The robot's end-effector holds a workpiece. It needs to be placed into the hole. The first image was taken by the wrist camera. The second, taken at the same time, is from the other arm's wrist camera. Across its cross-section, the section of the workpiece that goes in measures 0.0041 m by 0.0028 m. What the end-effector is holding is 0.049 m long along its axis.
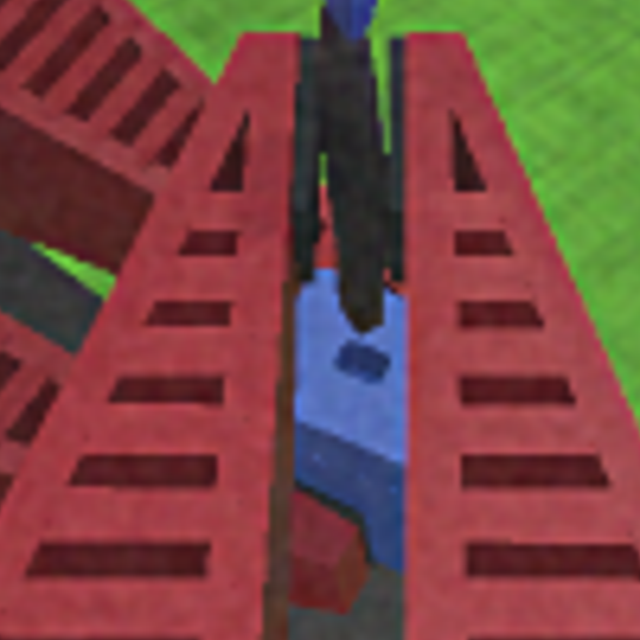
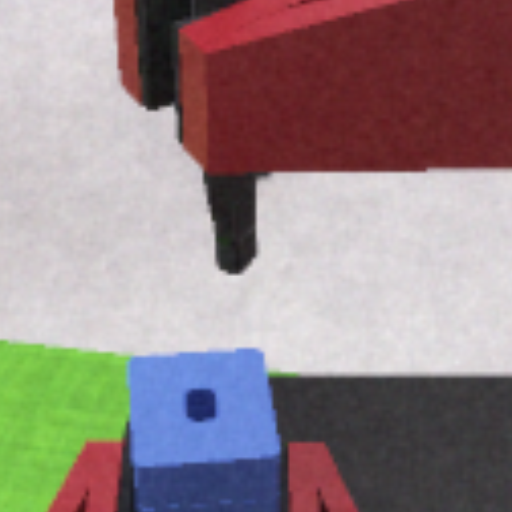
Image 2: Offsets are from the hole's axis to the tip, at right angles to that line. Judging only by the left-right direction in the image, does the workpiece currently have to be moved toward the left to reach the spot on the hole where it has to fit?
Yes

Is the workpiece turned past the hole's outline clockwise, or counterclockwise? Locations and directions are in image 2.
clockwise

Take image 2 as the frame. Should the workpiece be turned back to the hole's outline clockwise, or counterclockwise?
counterclockwise

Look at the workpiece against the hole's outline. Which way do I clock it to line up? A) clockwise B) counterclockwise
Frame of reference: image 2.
B

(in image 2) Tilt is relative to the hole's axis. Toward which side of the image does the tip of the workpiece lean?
Right

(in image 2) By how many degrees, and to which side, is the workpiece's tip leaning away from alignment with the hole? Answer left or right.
2 degrees, right

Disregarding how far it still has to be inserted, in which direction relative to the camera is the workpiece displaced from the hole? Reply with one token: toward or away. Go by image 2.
away

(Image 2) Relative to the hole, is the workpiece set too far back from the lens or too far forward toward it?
Too far back from the lens, 2.3 mm.

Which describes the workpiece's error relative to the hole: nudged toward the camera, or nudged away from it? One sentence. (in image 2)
It's nudged away from the camera.

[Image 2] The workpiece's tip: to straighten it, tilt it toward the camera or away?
Toward, by 2°.

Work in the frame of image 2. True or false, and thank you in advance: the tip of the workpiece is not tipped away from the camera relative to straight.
False

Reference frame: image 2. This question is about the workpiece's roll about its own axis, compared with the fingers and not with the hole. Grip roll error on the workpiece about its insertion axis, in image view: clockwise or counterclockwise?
counterclockwise

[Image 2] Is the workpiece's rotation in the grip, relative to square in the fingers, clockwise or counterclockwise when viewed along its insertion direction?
Counterclockwise

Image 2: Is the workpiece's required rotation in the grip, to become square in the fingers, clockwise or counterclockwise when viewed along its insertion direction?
Clockwise
